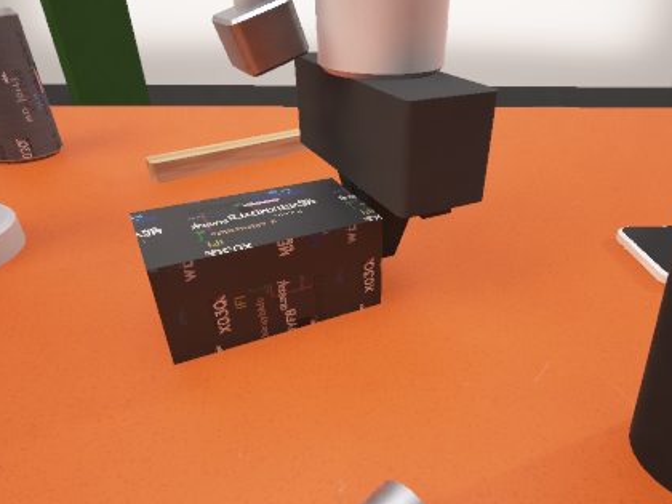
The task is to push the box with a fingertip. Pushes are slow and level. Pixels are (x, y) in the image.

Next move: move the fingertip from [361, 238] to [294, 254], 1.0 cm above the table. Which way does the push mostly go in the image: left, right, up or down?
left

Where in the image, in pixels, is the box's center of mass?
[262, 260]

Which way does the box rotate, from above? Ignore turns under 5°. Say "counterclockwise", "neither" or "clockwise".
counterclockwise
